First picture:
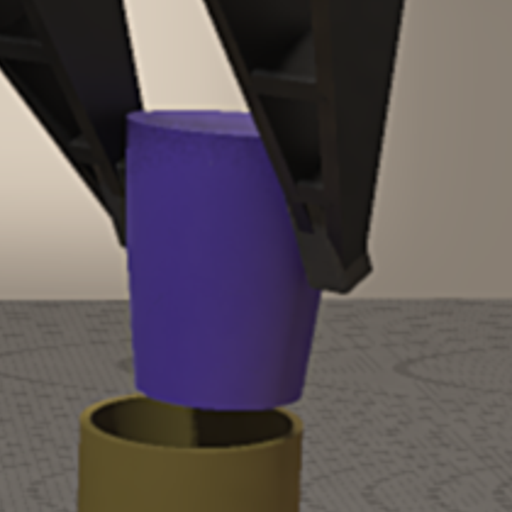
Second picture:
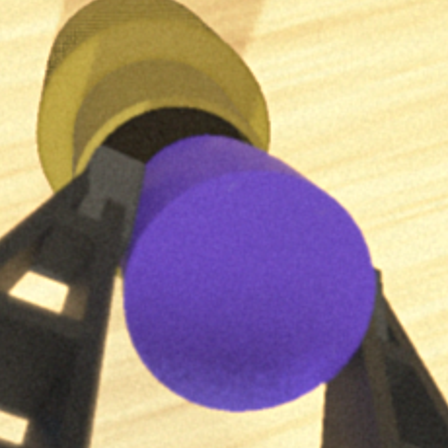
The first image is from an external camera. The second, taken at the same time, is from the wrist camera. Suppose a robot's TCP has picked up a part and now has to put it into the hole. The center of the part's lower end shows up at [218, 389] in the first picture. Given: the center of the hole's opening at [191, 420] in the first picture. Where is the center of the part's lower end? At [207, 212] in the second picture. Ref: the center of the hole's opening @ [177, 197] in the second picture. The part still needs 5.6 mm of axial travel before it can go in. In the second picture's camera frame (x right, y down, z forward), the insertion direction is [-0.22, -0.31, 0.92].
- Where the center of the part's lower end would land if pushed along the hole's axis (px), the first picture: [217, 425]
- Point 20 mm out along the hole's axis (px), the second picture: [189, 234]
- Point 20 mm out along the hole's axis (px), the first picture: [195, 293]

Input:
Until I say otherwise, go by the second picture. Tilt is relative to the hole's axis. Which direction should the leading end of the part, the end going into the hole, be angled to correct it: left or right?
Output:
right

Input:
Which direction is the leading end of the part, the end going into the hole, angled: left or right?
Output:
left
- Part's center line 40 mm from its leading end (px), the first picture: [234, 131]

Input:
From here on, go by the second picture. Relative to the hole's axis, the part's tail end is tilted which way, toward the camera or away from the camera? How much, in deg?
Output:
Toward, 1 degree
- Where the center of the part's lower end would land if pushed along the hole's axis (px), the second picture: [203, 203]
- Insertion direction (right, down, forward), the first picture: [-0.03, 0.99, 0.13]
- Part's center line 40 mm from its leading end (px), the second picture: [250, 292]

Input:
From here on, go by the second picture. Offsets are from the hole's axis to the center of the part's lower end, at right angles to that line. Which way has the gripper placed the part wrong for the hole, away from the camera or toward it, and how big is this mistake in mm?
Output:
Away from the camera, 2.5 mm.

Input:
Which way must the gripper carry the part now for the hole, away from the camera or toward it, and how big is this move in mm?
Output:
Toward the camera, 2.5 mm.
